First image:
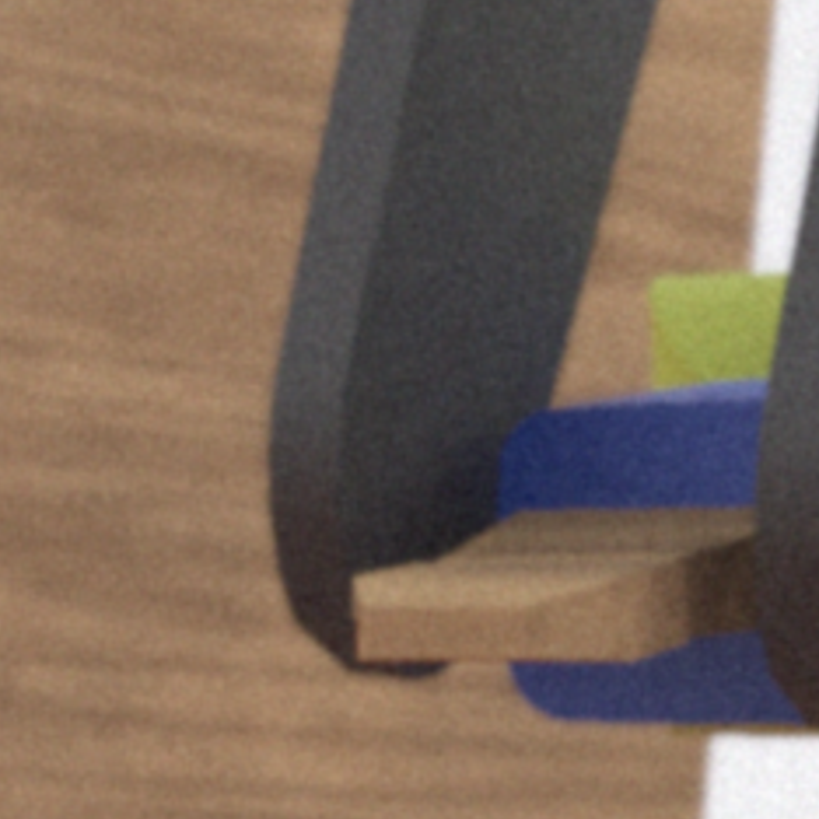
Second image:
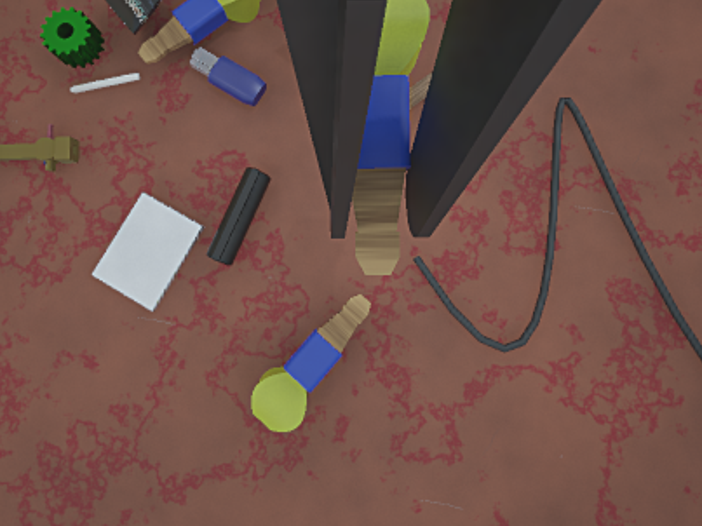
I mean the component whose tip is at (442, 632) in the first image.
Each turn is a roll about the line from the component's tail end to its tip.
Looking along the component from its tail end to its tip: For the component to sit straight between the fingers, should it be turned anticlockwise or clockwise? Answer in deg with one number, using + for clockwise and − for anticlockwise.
-6

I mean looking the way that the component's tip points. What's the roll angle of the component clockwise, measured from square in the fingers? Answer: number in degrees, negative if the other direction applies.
+6

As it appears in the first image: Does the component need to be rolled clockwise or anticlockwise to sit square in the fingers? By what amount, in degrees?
6° clockwise

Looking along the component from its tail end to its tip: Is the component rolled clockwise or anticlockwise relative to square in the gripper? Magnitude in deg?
6° clockwise

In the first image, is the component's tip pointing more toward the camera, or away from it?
Toward
